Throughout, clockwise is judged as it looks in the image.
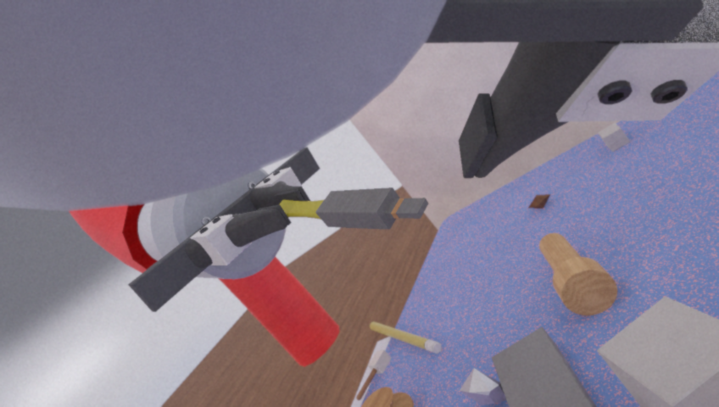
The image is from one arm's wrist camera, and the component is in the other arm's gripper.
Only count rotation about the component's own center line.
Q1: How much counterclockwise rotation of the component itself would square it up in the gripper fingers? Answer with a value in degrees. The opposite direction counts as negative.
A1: -12
